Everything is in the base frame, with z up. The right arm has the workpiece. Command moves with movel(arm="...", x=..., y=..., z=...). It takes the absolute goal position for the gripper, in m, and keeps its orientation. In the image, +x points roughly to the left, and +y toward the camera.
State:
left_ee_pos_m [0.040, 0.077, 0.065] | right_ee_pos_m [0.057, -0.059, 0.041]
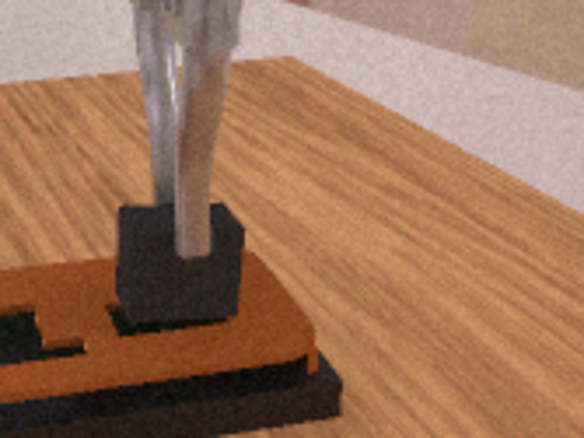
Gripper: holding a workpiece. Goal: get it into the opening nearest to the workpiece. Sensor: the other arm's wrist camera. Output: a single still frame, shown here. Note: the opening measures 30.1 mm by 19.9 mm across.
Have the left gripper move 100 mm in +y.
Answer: movel(arm="left", x=0.040, y=0.177, z=0.065)
